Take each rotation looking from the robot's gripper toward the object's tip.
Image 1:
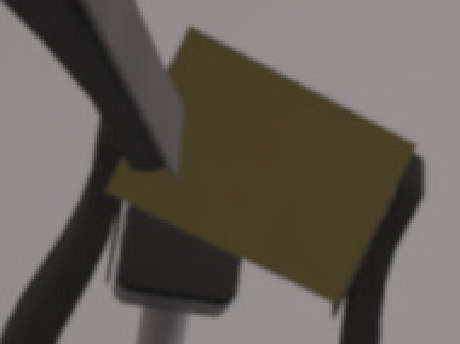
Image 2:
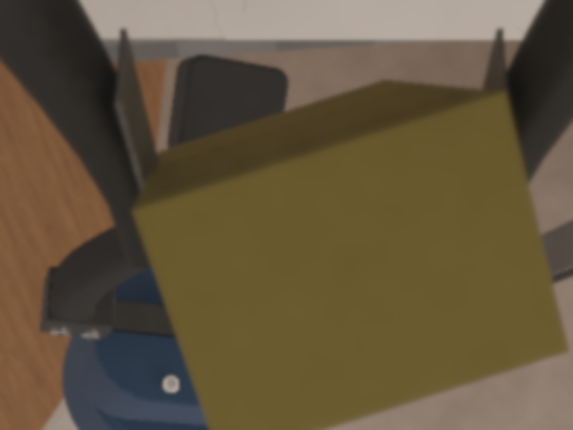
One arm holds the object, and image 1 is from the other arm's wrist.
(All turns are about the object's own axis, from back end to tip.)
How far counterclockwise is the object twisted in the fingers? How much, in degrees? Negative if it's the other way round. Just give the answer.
17
